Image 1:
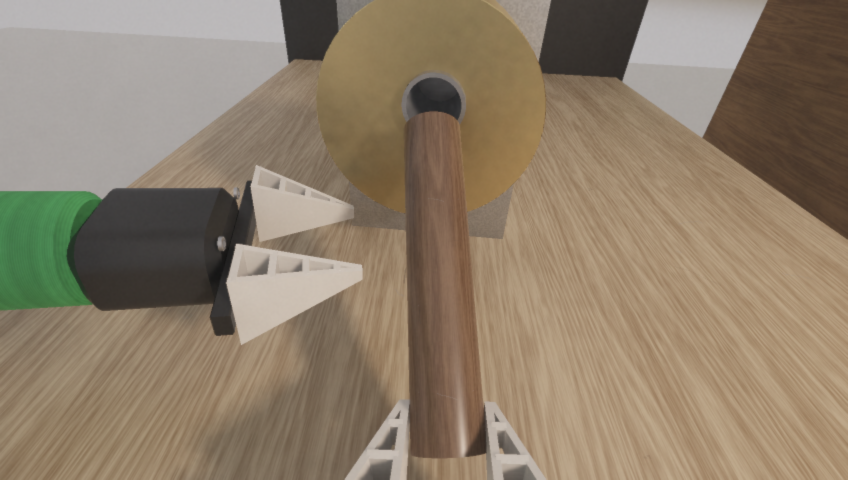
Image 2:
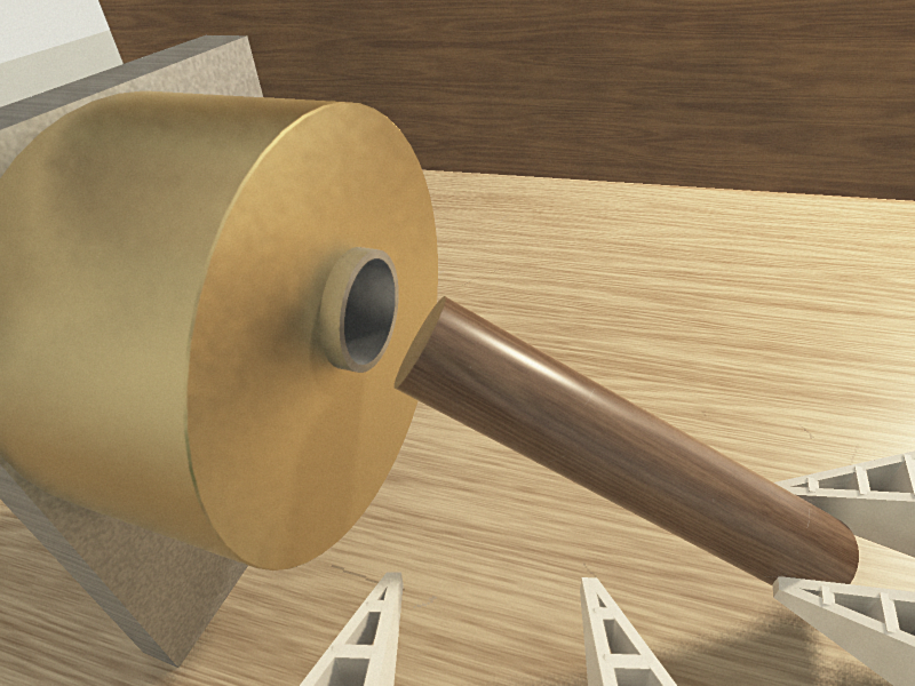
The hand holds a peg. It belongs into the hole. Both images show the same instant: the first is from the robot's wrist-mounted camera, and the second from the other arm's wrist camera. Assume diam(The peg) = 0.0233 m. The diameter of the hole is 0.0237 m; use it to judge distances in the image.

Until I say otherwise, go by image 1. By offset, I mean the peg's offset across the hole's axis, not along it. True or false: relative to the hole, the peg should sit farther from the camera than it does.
False
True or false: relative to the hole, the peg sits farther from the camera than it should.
True
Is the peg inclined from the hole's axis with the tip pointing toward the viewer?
yes
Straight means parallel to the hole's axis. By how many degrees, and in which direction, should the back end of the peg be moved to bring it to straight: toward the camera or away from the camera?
31°, toward the camera
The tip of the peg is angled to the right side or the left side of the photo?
It is angled to the left side.
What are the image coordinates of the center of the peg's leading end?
(431, 130)
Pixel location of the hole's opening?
(433, 106)
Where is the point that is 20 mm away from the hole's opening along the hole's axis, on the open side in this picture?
(429, 122)
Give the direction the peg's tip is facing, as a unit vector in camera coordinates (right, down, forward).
[-0.04, -0.93, 0.37]
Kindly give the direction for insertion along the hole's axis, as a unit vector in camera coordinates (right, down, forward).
[0.09, -0.58, 0.81]
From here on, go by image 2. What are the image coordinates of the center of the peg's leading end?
(419, 341)
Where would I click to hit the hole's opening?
(371, 311)
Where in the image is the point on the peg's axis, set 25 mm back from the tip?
(514, 393)
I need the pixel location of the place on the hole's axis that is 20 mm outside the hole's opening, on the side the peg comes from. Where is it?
(456, 327)
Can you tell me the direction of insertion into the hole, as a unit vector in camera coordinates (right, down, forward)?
[-0.94, -0.18, 0.30]
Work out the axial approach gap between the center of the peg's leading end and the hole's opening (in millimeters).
10.5
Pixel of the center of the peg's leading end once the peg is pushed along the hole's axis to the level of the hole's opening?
(376, 333)
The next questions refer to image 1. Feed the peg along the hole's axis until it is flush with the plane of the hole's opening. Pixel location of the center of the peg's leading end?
(433, 121)
